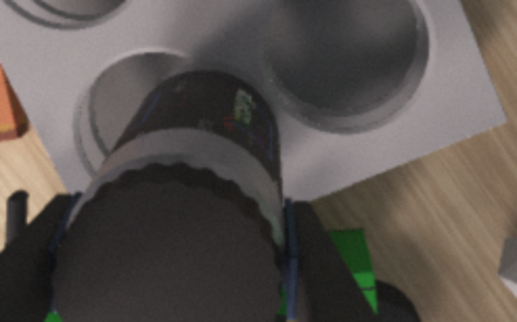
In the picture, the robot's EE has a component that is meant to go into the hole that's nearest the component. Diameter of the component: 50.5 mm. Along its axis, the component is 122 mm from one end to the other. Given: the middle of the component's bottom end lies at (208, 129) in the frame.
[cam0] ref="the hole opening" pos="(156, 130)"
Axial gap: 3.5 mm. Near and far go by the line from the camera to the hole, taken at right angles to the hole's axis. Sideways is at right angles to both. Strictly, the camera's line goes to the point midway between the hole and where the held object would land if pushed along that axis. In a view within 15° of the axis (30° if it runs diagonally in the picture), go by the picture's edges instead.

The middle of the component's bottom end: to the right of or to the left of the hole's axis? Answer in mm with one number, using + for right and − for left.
17.0
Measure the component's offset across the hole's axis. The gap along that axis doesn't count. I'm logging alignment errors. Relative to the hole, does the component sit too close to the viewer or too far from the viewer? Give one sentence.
It sits too close to the viewer.
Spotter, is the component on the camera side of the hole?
Yes
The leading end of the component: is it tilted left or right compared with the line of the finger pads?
Right
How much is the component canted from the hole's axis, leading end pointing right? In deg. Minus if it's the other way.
-1
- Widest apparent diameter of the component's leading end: 129 px
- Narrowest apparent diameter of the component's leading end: 123 px
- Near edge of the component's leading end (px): (234, 71)
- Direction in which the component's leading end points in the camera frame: [0.04, -0.20, 0.98]
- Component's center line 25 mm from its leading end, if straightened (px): (201, 150)
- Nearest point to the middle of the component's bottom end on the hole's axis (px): (155, 133)
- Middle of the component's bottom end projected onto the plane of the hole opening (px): (209, 126)
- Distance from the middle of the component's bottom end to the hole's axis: 19.6 mm
